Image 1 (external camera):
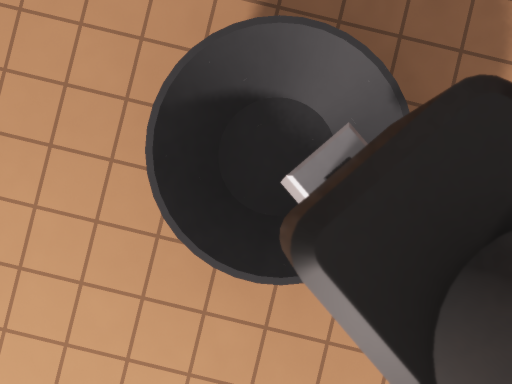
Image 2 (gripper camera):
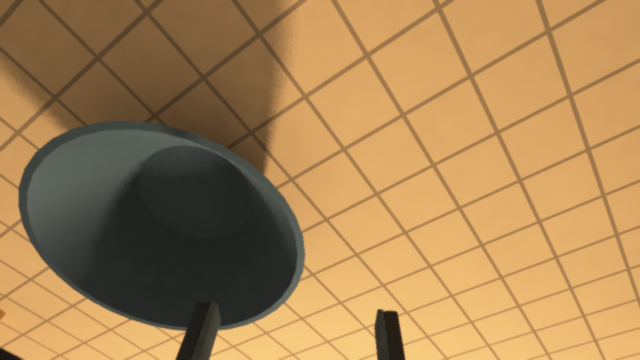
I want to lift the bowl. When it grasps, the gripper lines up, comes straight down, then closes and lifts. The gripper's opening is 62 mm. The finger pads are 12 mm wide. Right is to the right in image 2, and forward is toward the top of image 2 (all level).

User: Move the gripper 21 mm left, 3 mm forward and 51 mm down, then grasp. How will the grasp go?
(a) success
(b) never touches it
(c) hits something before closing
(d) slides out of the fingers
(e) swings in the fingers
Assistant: e

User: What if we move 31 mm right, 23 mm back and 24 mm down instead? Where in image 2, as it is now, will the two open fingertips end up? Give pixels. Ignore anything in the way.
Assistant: (302, 301) and (431, 306)

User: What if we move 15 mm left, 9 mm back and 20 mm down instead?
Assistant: (202, 284) and (337, 290)

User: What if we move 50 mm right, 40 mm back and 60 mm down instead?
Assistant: (339, 269) and (445, 274)

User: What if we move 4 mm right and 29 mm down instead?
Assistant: (245, 257) and (379, 263)

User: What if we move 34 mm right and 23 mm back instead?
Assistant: (306, 348) and (451, 354)

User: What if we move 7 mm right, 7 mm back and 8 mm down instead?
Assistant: (244, 306) and (389, 312)

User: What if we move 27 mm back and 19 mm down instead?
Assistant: (238, 312) and (367, 318)
